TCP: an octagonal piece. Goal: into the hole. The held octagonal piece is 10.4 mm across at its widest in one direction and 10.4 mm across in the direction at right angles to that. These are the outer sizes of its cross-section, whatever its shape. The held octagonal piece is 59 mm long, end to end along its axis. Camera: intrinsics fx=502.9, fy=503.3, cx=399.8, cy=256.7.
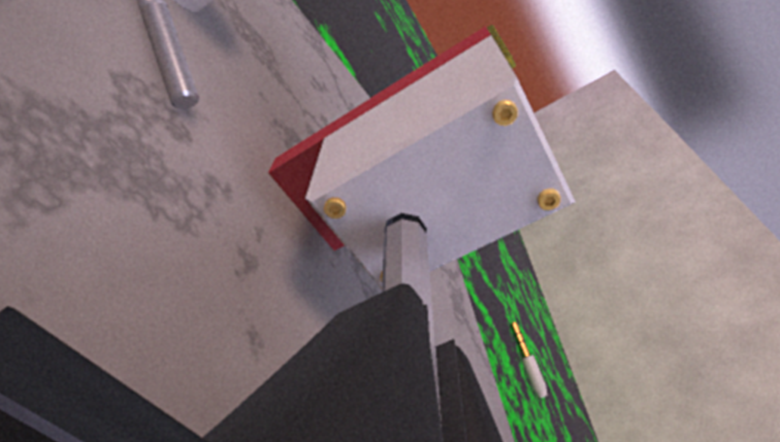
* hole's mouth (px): [405, 231]
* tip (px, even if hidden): [405, 236]
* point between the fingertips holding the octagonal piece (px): [403, 338]
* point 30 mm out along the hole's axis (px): [405, 307]
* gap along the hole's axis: 2 mm
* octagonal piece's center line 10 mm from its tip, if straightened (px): [405, 259]
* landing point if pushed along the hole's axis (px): [405, 231]
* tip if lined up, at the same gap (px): [405, 236]
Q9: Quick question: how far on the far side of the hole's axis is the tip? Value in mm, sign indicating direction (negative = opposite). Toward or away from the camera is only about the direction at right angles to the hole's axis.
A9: 0
